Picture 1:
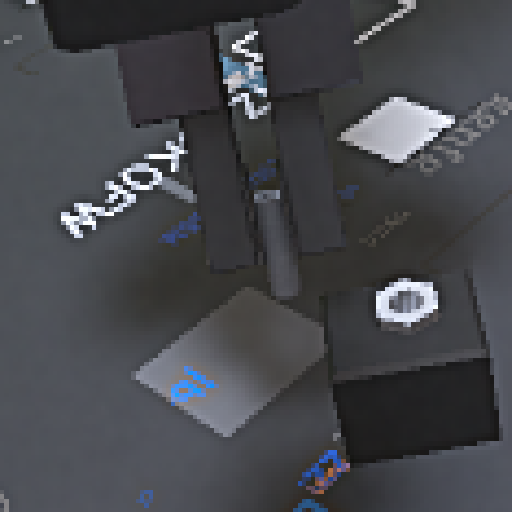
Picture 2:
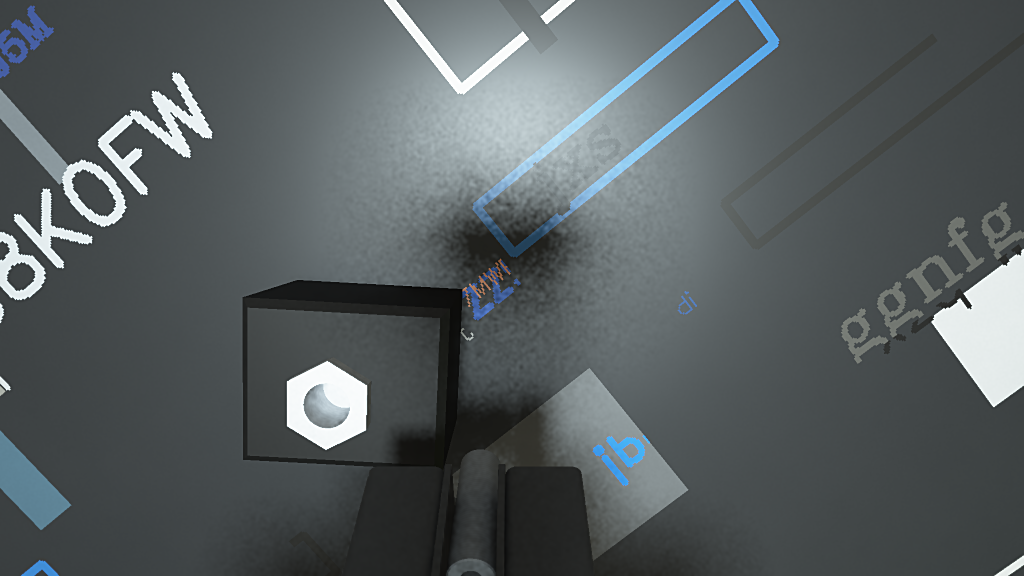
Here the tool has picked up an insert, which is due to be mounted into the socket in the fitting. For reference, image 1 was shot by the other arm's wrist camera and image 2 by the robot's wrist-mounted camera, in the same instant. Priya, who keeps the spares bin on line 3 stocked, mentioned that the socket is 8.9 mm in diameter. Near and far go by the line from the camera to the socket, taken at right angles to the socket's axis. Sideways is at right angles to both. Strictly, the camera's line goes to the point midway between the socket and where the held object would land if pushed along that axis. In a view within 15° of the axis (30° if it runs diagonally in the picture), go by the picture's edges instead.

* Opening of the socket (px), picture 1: (406, 301)
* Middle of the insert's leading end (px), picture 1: (287, 290)
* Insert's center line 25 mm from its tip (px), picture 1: (268, 200)
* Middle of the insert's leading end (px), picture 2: (480, 466)
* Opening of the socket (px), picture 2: (326, 405)
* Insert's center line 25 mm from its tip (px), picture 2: (471, 571)
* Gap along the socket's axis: 2.1 mm
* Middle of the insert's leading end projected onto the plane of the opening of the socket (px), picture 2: (481, 461)
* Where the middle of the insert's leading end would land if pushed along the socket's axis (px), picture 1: (288, 297)
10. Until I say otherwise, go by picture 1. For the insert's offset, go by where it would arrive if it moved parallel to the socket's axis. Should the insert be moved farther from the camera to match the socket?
No
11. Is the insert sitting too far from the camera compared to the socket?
Yes
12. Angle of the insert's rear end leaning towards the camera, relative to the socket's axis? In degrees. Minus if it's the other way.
-14
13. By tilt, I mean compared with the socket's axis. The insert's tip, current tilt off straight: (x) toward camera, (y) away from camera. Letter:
x
